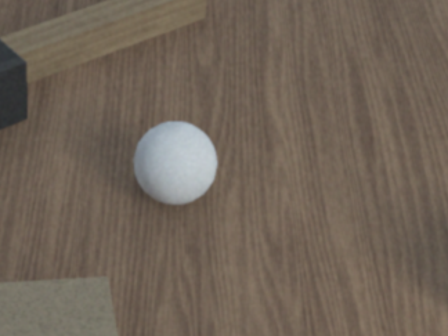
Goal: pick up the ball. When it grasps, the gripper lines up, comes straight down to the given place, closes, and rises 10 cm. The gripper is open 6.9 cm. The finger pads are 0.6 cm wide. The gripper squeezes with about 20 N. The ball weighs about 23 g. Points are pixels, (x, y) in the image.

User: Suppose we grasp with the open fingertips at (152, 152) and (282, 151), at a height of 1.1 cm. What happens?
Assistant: A finger hits the ball on the way in.
